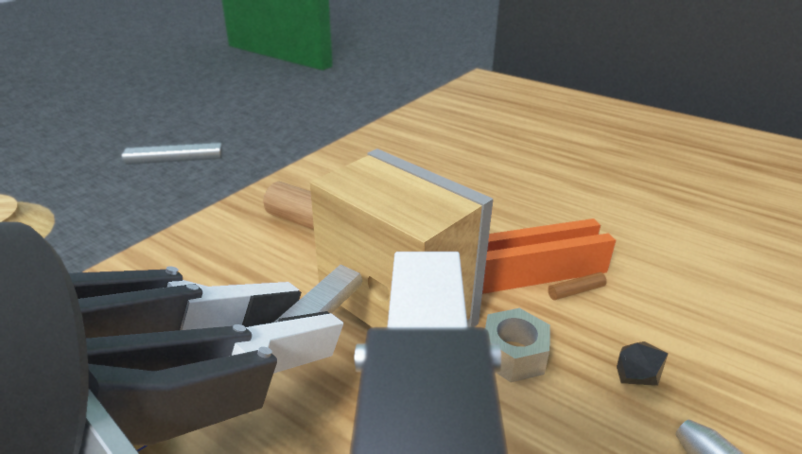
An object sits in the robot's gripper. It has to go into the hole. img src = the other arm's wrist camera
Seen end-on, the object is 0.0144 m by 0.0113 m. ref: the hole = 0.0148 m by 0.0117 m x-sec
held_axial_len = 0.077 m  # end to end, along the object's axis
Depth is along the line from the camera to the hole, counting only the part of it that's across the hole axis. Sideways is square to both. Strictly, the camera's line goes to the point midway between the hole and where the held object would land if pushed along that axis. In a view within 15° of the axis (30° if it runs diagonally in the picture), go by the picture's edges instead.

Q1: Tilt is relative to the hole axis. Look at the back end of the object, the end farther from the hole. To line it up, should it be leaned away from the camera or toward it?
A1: Away
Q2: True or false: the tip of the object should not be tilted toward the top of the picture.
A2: True
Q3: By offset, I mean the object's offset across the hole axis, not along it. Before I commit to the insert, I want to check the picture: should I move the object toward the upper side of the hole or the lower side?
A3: Move it toward the lower side in the picture.
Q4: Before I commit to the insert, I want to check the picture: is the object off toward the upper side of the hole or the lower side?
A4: It's off toward the upper side in the picture.
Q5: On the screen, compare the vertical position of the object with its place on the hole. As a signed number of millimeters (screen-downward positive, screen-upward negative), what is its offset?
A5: -12.6 mm
